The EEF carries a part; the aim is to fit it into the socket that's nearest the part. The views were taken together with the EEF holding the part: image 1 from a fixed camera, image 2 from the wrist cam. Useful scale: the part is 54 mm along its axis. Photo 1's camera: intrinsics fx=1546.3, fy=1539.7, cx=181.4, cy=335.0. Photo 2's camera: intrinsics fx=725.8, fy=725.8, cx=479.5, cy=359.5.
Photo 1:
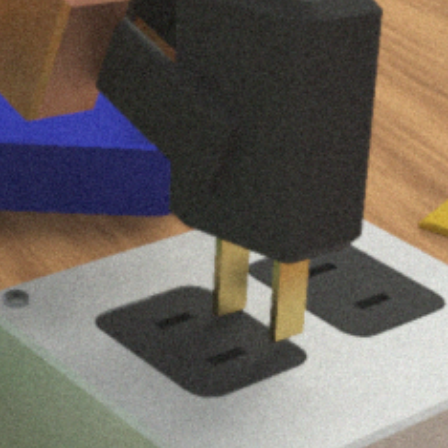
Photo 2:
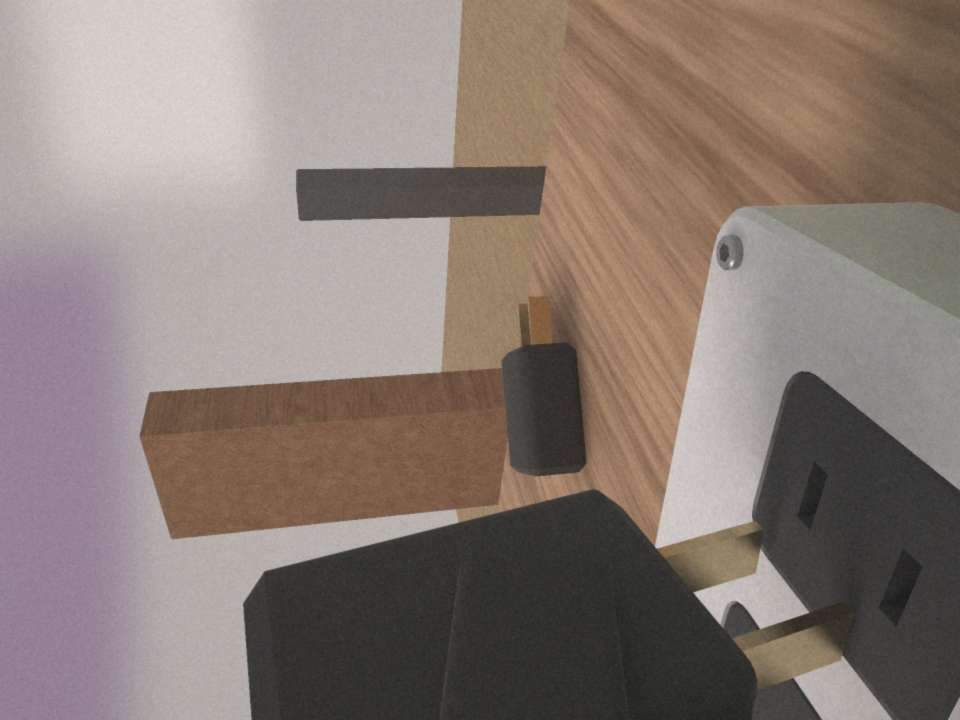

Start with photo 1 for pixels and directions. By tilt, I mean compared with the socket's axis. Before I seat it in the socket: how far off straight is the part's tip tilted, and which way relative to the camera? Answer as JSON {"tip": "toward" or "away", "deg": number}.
{"tip": "toward", "deg": 8}
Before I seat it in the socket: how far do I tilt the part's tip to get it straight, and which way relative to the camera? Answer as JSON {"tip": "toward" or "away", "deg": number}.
{"tip": "away", "deg": 8}
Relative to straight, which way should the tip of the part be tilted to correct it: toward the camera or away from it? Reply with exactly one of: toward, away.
away
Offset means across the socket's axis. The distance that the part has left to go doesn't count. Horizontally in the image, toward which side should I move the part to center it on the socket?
The left.
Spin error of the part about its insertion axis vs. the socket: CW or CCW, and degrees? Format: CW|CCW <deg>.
CCW 2
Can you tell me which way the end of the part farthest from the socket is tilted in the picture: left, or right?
Left
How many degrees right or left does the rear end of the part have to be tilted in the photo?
3° right.
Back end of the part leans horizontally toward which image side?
Left
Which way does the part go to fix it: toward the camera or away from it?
Toward the camera, 4.1 mm.
